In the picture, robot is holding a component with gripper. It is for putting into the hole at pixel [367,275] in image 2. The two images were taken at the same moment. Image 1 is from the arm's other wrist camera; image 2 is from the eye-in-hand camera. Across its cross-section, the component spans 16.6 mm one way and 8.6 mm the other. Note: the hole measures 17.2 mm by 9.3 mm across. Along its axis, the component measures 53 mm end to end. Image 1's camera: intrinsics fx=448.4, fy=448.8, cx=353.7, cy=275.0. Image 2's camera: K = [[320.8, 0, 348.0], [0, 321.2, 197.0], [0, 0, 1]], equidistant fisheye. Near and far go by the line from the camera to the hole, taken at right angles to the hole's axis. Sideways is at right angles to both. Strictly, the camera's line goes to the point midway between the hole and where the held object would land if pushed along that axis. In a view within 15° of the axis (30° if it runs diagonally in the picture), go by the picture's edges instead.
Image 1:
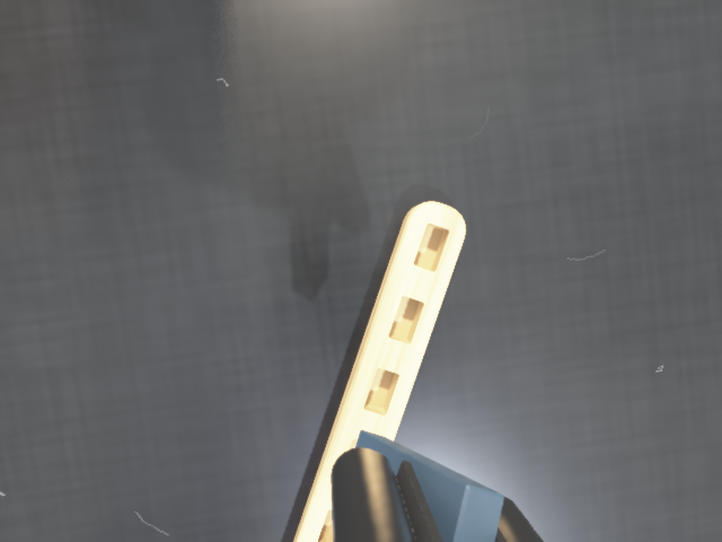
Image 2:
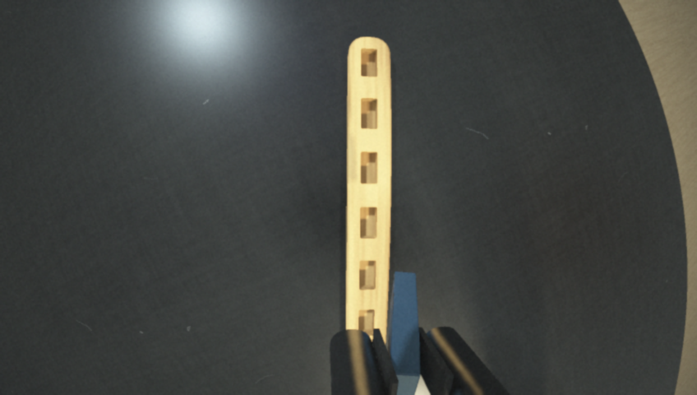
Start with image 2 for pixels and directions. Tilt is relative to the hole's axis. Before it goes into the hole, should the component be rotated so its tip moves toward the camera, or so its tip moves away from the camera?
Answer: It should be rotated so its tip moves away from the camera.

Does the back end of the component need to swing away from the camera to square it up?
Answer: No

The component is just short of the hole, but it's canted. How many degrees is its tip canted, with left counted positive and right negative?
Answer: -18°

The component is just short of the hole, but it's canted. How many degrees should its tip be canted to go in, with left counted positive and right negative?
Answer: +18°

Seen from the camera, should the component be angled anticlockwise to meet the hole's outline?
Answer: Yes

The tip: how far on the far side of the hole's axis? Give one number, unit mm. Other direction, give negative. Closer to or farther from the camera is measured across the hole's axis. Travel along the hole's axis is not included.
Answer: -3.2

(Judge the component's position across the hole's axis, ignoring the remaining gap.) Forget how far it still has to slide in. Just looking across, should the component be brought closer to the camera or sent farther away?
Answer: farther away

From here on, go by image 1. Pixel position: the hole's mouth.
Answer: [381, 391]

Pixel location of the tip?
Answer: [364, 462]

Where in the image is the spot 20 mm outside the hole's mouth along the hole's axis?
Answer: [389, 410]

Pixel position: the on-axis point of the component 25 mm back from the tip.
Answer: [404, 489]

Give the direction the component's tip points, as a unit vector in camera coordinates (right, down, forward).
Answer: [-0.35, 0.13, 0.93]

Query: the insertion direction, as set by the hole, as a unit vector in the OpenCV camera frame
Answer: [-0.07, -0.06, 1.00]

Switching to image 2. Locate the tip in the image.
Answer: [402, 288]

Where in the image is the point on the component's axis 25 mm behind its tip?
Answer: [402, 328]

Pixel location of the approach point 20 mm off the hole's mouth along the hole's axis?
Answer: [372, 287]

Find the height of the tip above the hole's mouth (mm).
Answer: 46.4

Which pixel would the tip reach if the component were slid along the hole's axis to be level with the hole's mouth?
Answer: [383, 260]

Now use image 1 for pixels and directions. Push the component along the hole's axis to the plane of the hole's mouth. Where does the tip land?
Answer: [353, 405]
